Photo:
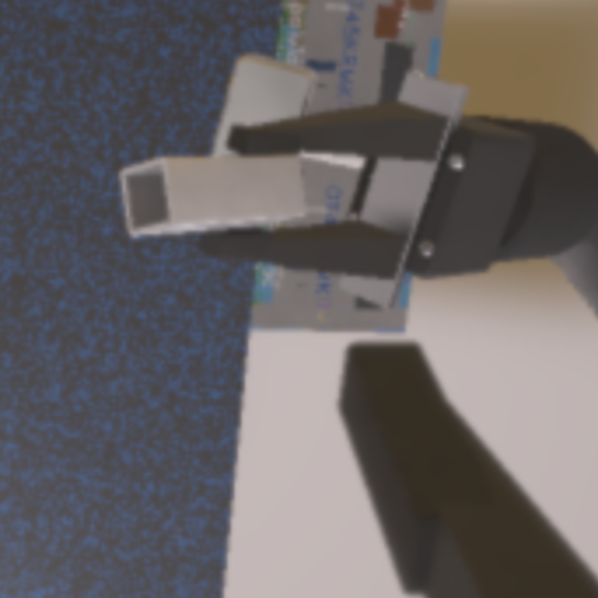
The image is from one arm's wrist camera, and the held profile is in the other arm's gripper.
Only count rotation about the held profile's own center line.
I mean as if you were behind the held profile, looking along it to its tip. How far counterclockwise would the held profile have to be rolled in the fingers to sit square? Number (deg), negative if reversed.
29

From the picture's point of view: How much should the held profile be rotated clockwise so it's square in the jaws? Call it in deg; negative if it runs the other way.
29

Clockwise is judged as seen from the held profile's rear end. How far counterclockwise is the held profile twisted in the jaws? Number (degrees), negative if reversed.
-29
